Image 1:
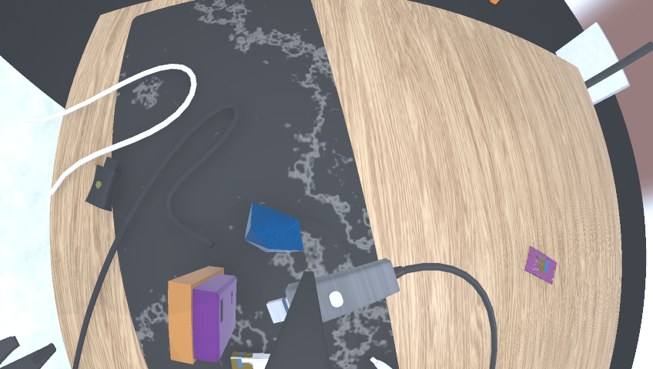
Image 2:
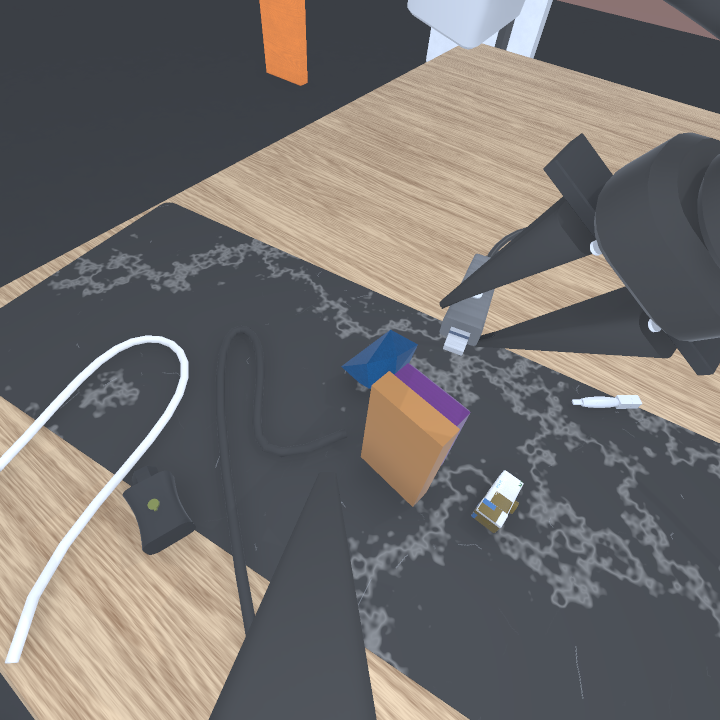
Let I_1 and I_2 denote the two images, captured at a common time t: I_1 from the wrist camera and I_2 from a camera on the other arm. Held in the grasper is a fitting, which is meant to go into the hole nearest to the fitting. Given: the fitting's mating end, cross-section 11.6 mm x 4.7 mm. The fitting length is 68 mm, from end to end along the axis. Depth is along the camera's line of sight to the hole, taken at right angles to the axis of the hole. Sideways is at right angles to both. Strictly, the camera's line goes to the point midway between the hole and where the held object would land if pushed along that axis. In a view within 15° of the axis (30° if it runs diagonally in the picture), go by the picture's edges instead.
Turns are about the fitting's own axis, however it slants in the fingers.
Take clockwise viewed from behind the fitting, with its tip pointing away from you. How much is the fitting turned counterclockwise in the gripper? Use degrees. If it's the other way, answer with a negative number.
-30
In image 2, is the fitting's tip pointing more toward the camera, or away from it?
Toward
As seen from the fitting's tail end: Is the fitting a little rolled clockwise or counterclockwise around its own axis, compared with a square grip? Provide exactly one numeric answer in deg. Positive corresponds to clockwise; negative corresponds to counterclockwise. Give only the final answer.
30
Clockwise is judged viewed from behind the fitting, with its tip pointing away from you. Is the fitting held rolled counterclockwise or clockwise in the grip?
Clockwise
